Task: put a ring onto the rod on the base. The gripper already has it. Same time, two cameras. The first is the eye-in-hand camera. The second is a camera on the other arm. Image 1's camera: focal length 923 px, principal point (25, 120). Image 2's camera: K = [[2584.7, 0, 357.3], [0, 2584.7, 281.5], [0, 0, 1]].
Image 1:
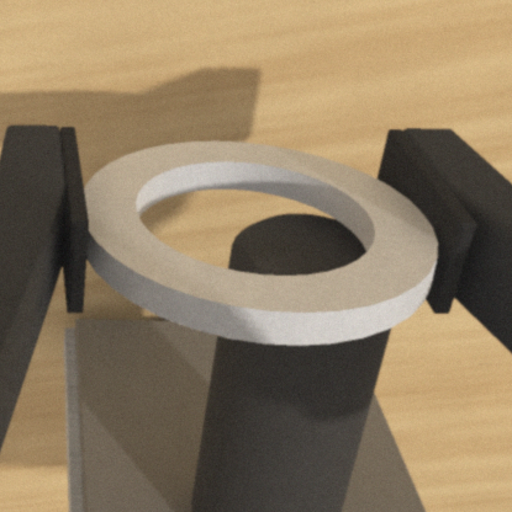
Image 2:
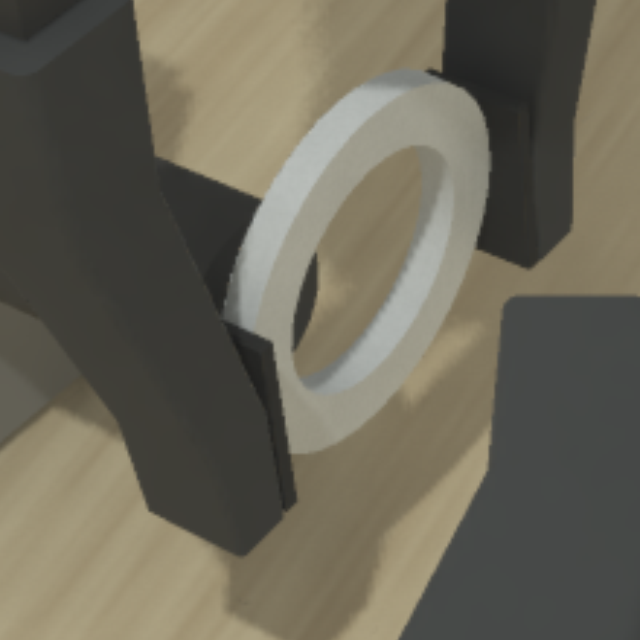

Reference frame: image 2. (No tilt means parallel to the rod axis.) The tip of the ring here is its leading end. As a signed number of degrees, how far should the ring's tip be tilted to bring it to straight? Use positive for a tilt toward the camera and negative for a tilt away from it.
-4°
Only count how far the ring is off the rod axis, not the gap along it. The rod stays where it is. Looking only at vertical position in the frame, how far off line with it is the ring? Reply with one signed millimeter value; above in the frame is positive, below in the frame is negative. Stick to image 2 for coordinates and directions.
+10.2 mm
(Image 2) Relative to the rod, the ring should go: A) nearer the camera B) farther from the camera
A
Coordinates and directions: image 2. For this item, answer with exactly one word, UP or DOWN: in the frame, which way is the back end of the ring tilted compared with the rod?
DOWN
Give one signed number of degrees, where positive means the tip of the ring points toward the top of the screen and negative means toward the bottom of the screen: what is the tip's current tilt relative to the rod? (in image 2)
3
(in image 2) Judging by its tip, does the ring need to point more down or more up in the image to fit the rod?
down
